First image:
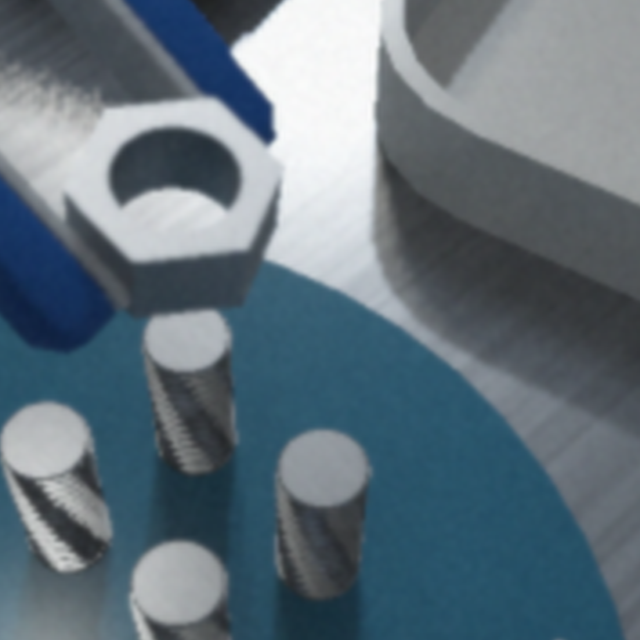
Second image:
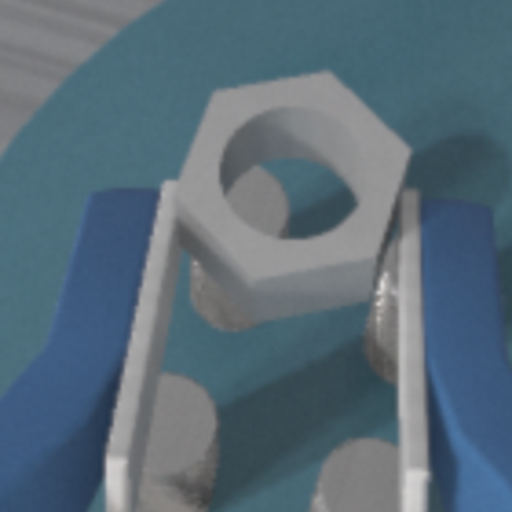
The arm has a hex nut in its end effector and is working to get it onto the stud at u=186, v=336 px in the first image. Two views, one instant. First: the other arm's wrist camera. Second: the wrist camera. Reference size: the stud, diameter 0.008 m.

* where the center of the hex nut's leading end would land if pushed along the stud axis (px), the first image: (193, 430)
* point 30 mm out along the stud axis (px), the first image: (162, 96)
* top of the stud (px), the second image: (166, 422)
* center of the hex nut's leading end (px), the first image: (173, 240)
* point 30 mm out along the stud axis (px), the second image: (165, 282)
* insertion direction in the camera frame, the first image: [0.03, 0.50, 0.87]
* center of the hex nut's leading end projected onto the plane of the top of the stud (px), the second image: (272, 349)
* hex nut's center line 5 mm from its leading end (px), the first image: (174, 194)
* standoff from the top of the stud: 26 mm
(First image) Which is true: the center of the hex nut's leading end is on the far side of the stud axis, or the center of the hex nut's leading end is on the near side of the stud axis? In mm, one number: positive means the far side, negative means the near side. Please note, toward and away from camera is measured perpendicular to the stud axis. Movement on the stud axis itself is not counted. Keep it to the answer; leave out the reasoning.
-10
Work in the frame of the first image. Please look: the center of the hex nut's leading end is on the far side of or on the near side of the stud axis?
near side
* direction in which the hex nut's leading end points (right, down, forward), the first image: [-0.05, 0.49, 0.87]
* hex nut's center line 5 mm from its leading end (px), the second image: (292, 185)
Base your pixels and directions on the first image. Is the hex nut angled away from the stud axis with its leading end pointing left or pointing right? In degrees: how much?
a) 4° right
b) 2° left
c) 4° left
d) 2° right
c
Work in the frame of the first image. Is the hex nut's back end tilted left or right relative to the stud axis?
right
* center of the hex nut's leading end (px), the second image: (290, 221)
